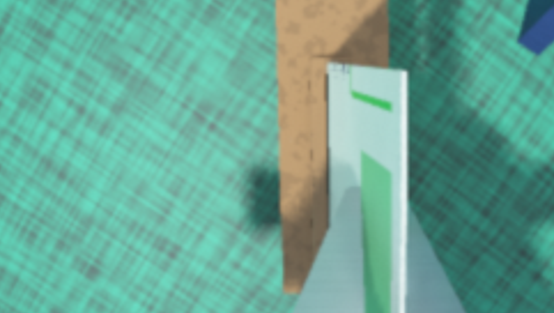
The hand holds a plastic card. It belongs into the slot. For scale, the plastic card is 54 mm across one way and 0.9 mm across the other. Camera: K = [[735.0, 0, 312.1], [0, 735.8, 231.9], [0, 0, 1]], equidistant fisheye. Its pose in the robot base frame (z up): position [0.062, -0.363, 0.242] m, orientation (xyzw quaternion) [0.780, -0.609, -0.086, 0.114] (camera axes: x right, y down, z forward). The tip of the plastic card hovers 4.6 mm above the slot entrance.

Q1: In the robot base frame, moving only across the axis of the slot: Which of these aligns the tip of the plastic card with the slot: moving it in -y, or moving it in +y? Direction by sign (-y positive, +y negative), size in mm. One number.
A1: 0.7
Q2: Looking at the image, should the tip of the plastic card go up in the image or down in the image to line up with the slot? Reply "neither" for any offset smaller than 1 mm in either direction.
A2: Down
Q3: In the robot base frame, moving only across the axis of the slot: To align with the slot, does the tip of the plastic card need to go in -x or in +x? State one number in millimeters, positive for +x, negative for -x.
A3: -3.4
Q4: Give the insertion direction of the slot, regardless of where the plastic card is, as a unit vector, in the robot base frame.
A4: [0.00, 0.00, -1.00]
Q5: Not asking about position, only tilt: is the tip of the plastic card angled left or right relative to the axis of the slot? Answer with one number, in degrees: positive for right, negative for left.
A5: -6
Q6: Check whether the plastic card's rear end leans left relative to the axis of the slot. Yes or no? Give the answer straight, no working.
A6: No
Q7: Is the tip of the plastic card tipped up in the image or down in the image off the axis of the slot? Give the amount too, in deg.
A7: 2° down
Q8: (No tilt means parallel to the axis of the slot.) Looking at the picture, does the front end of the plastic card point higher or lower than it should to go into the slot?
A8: lower
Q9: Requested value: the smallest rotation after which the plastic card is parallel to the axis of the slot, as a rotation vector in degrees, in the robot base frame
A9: [-5, -4, 0]
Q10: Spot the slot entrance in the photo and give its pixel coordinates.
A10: (329, 171)
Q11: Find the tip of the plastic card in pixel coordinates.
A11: (331, 162)
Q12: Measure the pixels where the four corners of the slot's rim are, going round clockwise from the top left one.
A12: (325, 75), (332, 75), (334, 262), (327, 262)
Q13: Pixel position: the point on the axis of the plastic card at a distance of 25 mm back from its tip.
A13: (345, 177)
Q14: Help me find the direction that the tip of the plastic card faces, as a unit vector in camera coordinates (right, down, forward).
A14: [-0.11, -0.24, 0.96]
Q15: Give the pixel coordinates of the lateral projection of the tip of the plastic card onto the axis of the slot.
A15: (330, 174)
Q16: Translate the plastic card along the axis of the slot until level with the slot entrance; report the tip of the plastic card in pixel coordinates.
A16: (330, 159)
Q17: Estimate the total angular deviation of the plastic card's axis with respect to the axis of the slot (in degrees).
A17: 7
